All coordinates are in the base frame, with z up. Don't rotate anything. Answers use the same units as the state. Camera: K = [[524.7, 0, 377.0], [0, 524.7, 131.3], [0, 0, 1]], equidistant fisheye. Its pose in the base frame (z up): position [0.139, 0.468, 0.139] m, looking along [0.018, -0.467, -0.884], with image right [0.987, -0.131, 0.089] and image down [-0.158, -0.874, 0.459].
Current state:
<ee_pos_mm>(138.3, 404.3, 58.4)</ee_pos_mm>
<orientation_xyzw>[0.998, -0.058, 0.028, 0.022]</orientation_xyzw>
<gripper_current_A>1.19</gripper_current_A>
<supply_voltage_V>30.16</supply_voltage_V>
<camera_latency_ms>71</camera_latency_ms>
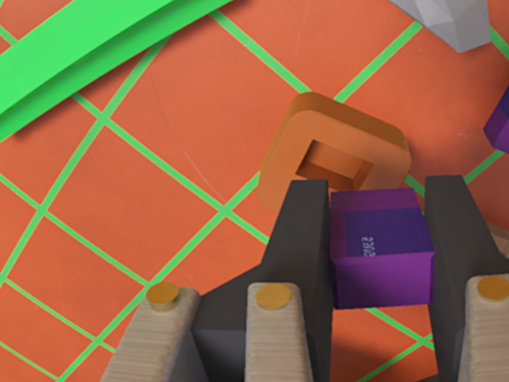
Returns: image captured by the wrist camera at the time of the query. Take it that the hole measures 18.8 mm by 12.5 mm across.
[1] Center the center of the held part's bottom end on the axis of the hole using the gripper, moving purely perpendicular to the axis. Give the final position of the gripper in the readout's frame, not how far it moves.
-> (129.1, 394.5, 58.4)
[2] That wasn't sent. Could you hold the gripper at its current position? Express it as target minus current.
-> (0.0, 0.0, 0.0)
